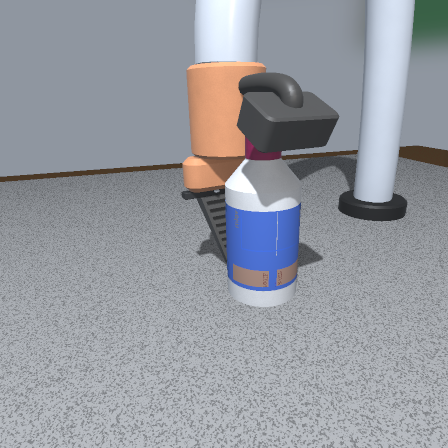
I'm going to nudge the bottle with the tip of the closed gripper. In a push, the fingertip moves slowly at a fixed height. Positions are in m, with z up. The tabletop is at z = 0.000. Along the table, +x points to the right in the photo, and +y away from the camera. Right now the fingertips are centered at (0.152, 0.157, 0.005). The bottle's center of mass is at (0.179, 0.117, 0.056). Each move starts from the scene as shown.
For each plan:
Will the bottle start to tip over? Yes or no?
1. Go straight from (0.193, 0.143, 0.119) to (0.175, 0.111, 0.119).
Yes
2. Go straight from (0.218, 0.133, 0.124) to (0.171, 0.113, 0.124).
Yes
